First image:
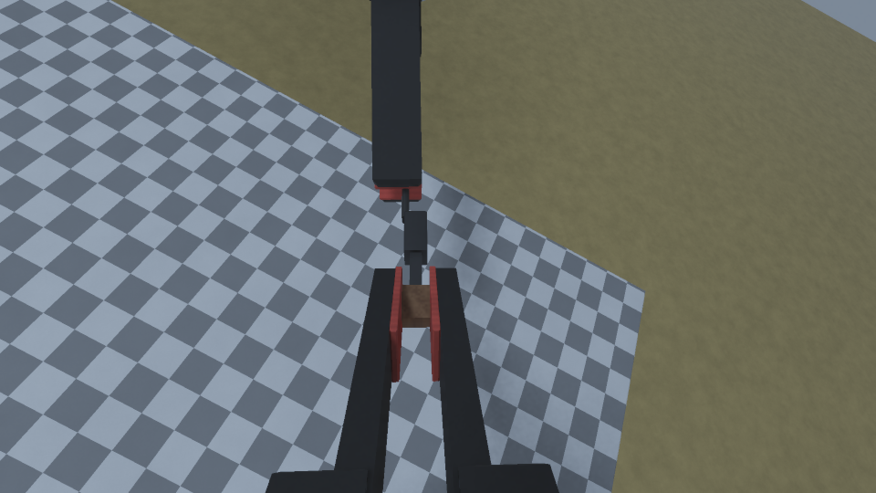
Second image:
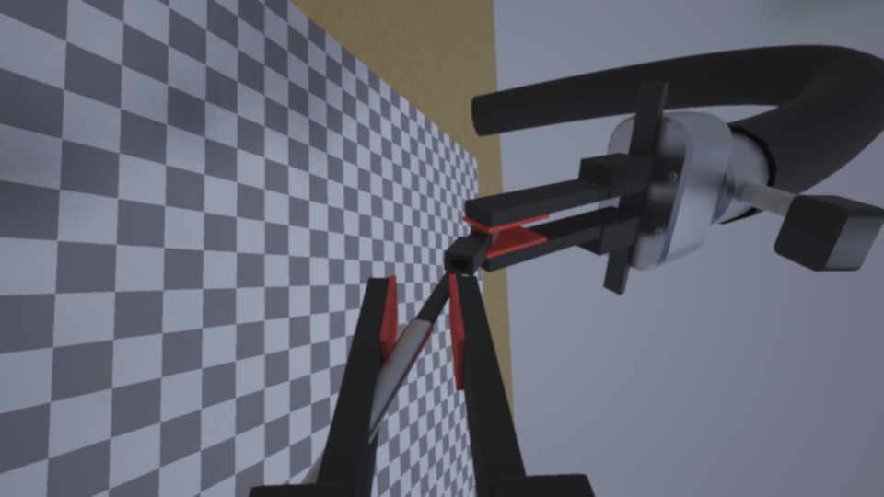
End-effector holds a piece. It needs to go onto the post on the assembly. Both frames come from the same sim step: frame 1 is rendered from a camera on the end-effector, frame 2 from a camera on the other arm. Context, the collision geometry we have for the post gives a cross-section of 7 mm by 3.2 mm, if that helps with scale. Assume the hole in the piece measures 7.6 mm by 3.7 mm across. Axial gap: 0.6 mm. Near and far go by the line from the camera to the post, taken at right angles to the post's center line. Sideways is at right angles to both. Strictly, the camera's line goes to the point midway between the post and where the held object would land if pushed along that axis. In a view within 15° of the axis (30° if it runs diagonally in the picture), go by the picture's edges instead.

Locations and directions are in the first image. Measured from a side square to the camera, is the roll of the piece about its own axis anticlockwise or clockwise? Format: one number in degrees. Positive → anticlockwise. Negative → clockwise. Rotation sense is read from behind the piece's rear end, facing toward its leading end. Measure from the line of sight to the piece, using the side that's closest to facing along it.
+0.6
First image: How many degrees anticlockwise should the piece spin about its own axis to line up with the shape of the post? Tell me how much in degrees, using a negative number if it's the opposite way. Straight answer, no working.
0.0
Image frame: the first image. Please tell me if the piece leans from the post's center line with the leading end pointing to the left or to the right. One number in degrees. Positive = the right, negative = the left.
+0.7
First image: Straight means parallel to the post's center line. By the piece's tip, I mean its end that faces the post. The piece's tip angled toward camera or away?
away
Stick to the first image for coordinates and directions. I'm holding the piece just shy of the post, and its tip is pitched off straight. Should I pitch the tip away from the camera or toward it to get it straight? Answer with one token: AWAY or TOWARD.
TOWARD
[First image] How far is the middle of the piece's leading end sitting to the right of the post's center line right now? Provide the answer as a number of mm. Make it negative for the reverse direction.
+4.2
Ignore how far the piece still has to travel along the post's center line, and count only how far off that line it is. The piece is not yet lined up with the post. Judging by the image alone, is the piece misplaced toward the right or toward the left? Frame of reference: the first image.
Toward the right
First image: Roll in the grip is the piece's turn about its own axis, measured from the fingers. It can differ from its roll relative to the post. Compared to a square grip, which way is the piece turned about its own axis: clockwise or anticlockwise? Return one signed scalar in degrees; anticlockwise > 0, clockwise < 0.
0.0
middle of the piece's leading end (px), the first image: (415, 219)
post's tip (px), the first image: (405, 220)
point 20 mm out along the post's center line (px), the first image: (405, 263)
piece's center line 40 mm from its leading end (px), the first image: (415, 310)
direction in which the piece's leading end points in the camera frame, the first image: [-0.03, -0.87, 0.48]
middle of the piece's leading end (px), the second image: (458, 263)
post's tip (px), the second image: (454, 273)
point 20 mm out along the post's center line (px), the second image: (466, 253)
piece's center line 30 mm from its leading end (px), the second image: (479, 238)
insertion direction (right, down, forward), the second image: [-0.30, 0.40, -0.87]
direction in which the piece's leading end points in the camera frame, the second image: [-0.37, 0.38, -0.85]
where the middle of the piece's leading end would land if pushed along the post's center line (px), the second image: (458, 264)
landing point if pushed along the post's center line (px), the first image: (415, 217)
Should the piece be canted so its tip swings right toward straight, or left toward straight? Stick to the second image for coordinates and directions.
Right
